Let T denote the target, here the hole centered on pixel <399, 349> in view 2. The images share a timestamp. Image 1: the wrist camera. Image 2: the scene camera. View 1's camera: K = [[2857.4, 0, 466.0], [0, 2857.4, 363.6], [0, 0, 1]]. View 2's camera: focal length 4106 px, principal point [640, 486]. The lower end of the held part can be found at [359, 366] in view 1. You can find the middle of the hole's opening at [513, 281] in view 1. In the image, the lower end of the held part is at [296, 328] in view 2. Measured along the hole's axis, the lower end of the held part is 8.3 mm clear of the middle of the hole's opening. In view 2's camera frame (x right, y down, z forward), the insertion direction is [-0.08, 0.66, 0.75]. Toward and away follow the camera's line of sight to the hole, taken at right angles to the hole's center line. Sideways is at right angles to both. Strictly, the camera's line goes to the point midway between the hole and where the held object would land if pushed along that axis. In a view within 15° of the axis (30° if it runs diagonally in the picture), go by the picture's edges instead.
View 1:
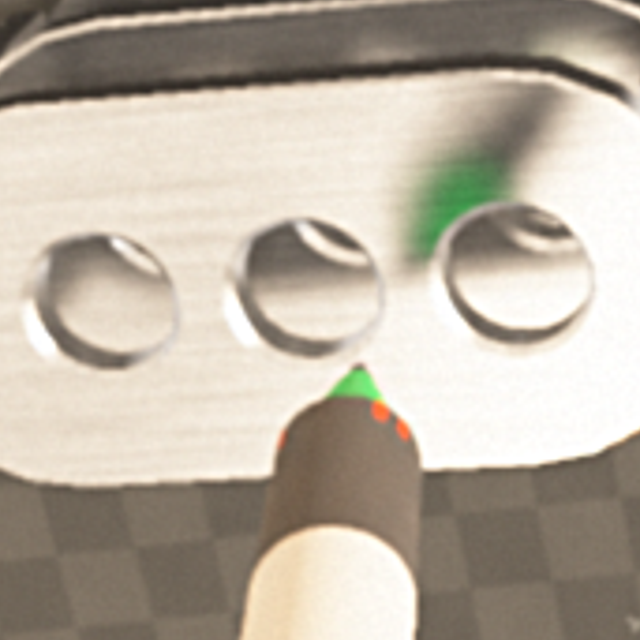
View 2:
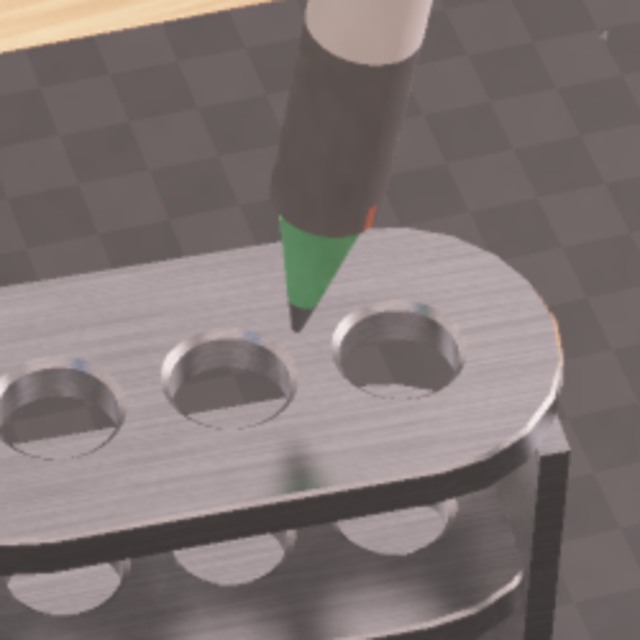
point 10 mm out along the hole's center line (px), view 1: [494, 332]
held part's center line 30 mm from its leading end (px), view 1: [338, 549]
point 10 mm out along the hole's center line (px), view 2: [403, 275]
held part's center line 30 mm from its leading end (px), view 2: [350, 86]
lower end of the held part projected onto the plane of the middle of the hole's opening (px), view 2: [295, 389]
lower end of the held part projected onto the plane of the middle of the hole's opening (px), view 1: [380, 323]
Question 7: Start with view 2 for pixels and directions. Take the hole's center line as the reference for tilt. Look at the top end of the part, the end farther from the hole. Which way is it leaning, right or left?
Right
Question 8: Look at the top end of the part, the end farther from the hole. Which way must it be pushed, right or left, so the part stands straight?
Left
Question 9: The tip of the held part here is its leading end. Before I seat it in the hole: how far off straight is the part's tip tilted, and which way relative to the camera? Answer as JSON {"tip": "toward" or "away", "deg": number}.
{"tip": "toward", "deg": 2}
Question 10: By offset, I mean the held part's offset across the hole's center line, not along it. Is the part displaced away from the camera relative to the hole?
No
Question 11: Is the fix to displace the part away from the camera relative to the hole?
Yes
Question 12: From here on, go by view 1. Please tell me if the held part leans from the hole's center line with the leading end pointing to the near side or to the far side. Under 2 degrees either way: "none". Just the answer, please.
far side
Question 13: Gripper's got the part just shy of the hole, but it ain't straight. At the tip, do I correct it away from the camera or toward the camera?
Toward
